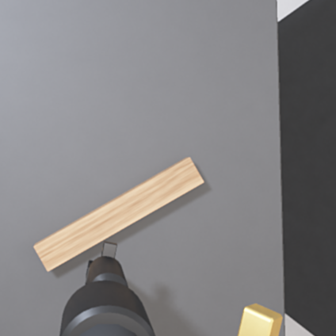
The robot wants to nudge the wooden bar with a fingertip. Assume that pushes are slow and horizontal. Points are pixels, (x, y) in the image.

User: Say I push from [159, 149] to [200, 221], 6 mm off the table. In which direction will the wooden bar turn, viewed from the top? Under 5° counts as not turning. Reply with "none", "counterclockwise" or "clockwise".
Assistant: clockwise
